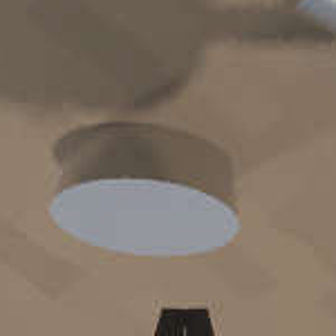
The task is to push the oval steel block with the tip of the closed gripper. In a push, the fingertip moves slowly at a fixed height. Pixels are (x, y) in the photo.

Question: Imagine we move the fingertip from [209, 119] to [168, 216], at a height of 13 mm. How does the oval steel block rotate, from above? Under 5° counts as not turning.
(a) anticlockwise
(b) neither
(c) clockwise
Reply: c
